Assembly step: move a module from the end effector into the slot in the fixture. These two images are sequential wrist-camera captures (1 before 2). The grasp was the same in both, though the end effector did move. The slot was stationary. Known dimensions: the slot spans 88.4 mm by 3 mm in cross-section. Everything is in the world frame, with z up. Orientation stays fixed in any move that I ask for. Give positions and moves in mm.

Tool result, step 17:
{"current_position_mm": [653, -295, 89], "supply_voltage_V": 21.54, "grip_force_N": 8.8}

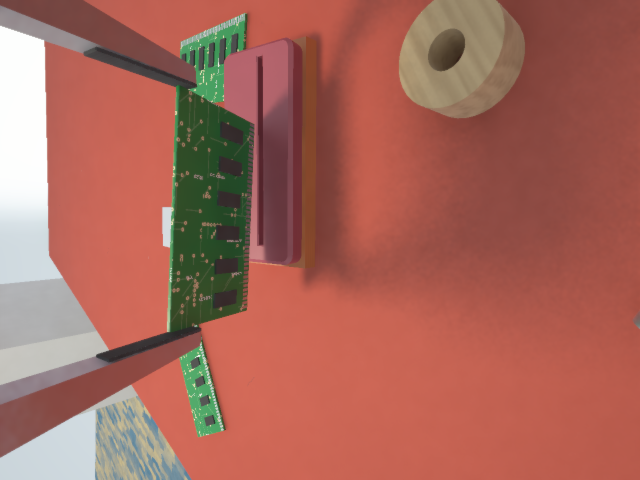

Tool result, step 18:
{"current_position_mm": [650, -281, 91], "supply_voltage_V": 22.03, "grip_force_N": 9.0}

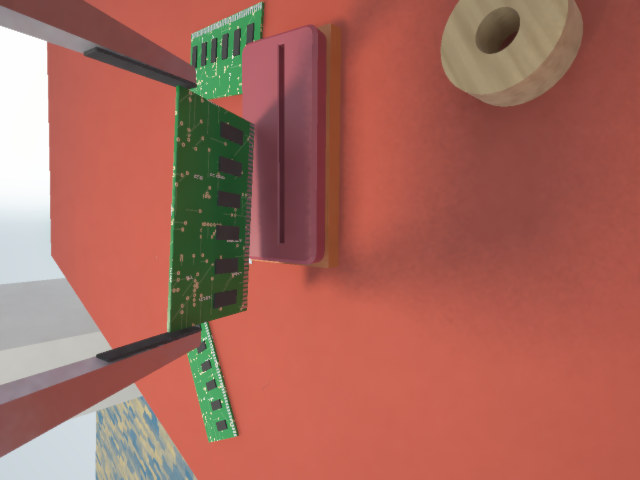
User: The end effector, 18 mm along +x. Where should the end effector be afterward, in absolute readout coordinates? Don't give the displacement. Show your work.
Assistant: Now at [650, -281, 91]
Move by [18, 0, 0]
x: 650 + 18 = 668
y: -281 + 0 = -281
z: 91 + 0 = 91
Answer: [668, -281, 91]
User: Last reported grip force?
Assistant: 9.0 N
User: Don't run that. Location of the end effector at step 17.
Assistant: [653, -295, 89]
